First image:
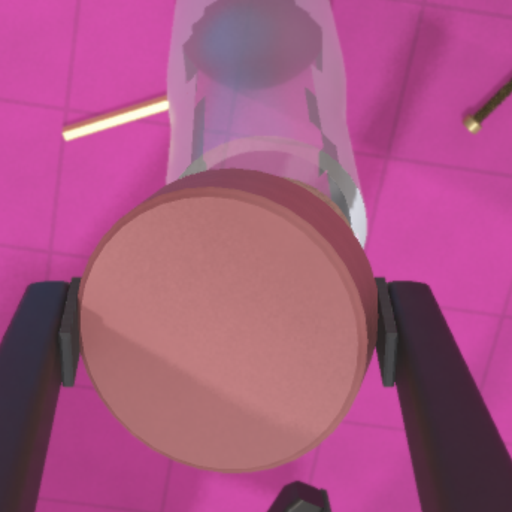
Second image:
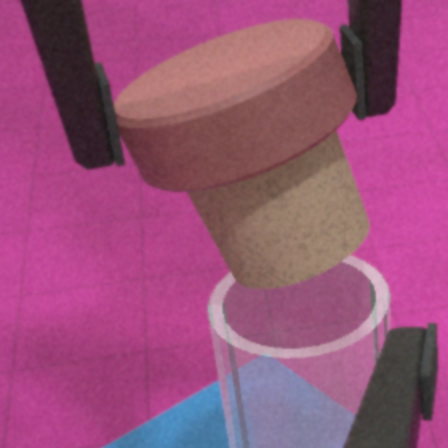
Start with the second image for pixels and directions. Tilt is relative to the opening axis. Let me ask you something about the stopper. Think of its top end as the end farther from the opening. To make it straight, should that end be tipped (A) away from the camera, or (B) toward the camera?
B
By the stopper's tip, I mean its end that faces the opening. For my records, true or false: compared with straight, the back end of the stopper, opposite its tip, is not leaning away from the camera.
False
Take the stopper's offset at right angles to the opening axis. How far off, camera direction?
1.0 mm too far from the camera.
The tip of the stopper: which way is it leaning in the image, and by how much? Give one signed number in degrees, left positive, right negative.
-17°
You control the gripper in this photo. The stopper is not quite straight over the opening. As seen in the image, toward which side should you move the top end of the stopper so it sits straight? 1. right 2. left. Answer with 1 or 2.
1
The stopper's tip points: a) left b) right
b
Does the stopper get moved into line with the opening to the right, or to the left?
left
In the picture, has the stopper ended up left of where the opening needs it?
No
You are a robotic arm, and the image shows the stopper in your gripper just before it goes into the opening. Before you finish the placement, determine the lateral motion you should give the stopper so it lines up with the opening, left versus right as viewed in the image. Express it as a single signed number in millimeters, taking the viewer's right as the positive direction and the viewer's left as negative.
-1.1 mm
